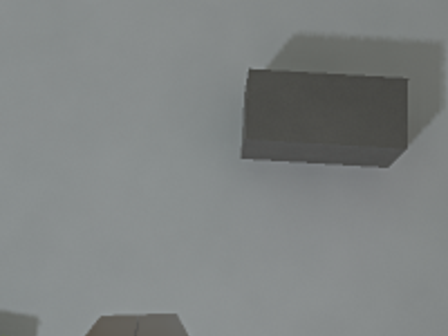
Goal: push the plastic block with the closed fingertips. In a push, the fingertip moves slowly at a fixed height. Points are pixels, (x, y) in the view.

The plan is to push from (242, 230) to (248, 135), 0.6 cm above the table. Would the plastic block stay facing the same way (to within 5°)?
No.
